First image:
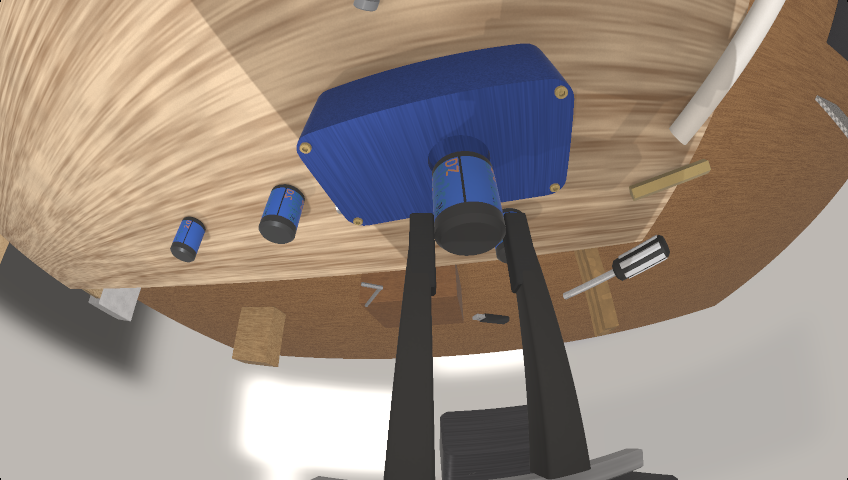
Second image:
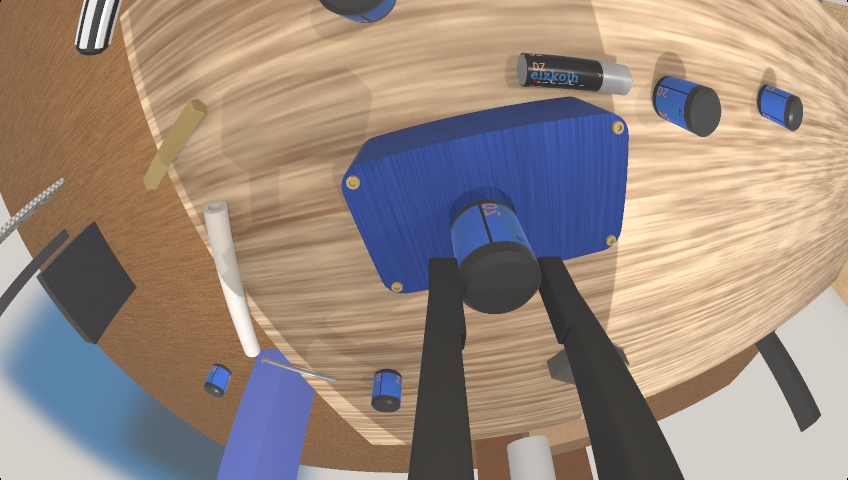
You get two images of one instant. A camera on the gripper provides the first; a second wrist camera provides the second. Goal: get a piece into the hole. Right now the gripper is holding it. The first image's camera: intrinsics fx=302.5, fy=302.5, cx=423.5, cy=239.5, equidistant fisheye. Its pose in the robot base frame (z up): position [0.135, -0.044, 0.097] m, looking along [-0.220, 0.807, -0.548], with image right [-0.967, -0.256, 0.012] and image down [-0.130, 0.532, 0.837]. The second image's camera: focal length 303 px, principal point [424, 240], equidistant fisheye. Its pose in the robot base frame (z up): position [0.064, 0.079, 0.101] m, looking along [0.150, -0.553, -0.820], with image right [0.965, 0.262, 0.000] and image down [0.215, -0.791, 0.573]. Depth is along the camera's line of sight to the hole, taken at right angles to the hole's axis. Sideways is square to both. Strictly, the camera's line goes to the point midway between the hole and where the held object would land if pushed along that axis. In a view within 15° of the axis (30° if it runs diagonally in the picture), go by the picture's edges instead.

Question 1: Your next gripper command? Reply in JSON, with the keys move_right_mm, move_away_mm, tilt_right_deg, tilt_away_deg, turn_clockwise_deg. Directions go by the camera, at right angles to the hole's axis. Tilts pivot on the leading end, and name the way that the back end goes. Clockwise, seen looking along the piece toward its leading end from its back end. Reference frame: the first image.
{"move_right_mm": -0.6, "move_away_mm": -0.2, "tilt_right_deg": 0, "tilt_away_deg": 0, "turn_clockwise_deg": 0}
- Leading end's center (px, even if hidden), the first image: [462, 170]
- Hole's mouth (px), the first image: [459, 160]
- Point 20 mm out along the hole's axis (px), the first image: [464, 197]
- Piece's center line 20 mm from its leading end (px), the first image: [467, 211]
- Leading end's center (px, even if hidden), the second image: [483, 226]
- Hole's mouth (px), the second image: [482, 217]
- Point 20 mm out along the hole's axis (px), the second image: [492, 249]
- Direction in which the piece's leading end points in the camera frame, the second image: [0.00, -0.57, 0.82]
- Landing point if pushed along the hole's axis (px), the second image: [481, 217]
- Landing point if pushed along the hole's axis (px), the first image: [460, 160]
